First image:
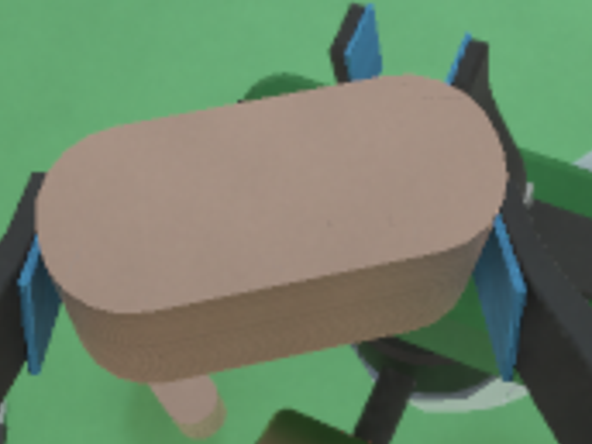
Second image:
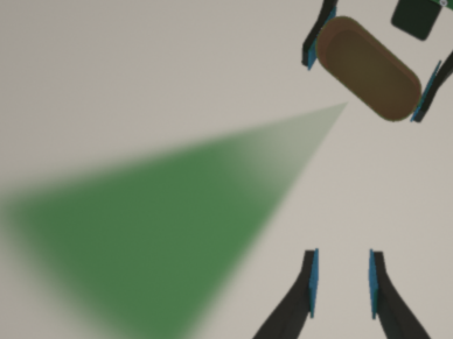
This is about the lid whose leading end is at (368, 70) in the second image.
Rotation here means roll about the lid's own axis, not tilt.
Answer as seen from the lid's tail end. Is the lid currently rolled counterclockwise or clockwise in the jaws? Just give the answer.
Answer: Counterclockwise
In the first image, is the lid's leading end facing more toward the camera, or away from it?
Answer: Away
